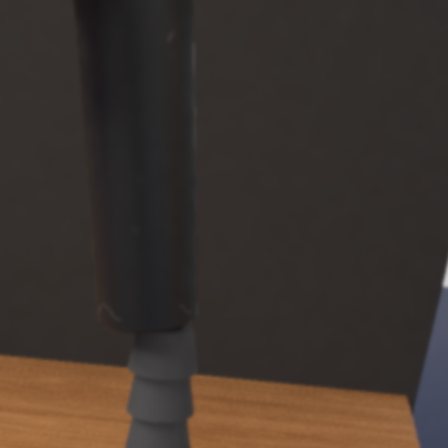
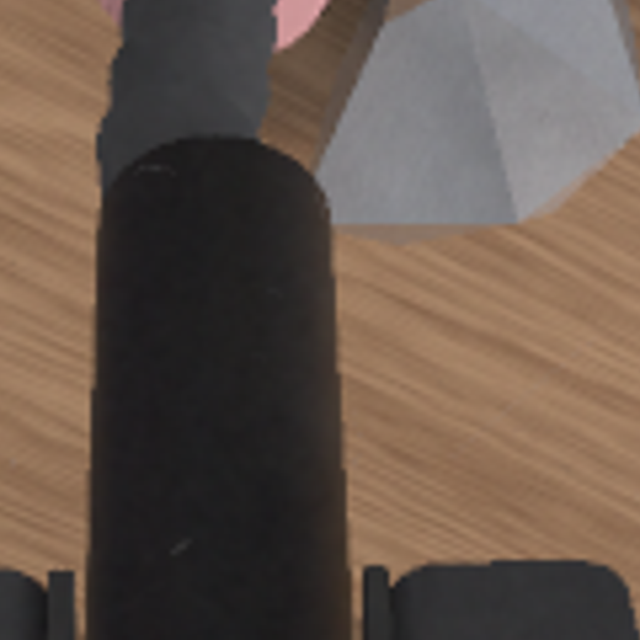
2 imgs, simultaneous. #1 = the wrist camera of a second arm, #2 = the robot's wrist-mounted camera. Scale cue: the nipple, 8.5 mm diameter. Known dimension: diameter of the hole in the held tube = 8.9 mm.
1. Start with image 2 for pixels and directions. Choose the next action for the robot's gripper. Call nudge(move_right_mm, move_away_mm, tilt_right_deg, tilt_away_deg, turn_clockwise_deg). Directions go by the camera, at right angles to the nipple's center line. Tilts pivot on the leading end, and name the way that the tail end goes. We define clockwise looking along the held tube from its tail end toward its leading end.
nudge(-2.3, 0.7, -6, 1, 0)

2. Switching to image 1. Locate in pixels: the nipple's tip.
(165, 326)

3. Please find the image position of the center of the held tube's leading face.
(147, 318)

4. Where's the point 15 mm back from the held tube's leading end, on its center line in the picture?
(141, 177)

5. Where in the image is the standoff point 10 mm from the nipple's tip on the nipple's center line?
(170, 237)

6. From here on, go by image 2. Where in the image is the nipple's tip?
(168, 214)

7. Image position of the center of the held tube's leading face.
(214, 225)

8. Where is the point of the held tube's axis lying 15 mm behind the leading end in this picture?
(216, 436)

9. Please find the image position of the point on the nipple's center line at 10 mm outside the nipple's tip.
(147, 348)

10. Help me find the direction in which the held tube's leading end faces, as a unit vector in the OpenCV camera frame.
[0.00, -0.74, 0.67]

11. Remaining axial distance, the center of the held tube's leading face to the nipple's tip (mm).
1.2 mm

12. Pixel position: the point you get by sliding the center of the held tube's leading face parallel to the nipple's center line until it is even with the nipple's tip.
(216, 209)

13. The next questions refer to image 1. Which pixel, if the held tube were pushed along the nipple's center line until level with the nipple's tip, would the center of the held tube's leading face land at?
(147, 328)

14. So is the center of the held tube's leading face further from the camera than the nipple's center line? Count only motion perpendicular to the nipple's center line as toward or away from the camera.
no

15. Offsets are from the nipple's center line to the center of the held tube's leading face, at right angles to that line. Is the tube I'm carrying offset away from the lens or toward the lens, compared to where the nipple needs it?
It's offset toward the lens.
